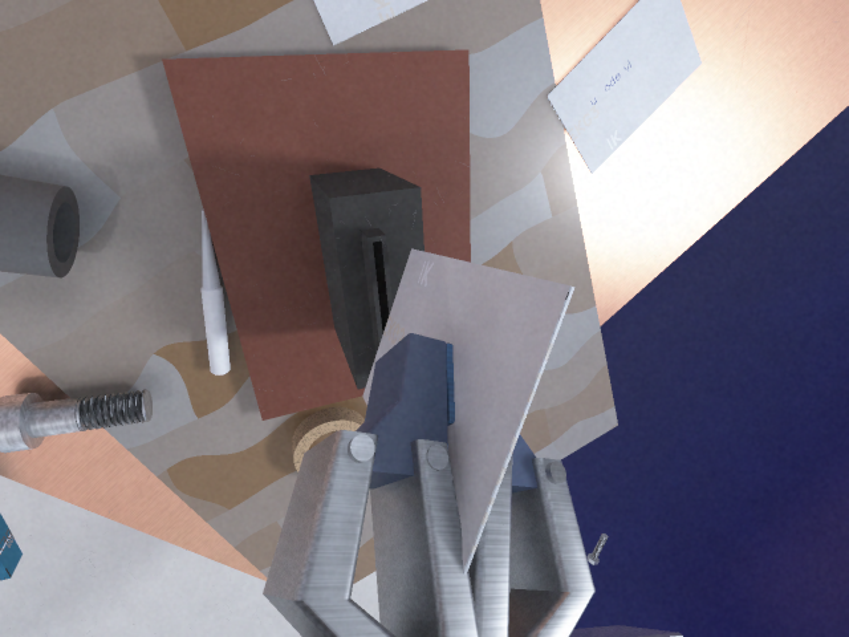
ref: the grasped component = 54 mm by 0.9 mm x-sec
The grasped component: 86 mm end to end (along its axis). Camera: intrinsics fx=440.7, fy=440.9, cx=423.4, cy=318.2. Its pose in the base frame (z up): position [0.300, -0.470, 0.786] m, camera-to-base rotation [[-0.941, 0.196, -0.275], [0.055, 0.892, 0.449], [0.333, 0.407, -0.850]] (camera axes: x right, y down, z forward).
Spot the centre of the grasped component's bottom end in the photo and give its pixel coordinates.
(387, 324)
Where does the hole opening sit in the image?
(385, 316)
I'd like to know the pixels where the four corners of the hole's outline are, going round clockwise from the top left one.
(372, 242), (381, 240), (395, 380), (388, 381)
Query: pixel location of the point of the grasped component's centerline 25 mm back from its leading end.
(408, 343)
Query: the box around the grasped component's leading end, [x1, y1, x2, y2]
[363, 252, 412, 393]
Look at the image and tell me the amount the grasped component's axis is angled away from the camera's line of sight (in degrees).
19
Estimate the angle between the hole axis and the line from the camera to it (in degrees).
29
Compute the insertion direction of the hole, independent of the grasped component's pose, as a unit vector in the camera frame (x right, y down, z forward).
[-0.33, -0.41, 0.85]
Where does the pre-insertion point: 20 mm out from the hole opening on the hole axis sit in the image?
(401, 341)
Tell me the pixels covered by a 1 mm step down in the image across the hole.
2.5
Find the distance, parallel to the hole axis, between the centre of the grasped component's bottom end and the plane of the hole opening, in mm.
8 mm
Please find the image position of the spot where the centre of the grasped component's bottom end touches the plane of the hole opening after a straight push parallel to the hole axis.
(381, 314)
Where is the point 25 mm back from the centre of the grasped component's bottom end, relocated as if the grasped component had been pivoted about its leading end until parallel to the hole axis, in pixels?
(409, 359)
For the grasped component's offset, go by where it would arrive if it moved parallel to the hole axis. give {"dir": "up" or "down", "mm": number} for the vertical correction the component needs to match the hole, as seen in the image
{"dir": "down", "mm": 1}
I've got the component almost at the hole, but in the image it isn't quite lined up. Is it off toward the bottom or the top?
top
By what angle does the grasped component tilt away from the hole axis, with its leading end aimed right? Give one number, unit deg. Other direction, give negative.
0
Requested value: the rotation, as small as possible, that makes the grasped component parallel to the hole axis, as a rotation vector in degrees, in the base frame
[-12, 0, 0]
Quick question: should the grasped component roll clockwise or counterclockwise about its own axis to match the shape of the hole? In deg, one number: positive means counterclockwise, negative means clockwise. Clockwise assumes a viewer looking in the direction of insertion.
27
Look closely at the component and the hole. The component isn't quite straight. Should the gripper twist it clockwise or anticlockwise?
anticlockwise
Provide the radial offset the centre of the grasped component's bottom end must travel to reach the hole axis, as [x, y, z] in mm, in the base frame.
[-1.2, 1.2, 0.0]
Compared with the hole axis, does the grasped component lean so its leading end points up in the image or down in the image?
down
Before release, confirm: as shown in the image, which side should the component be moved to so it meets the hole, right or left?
Right
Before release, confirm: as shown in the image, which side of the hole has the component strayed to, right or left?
Left
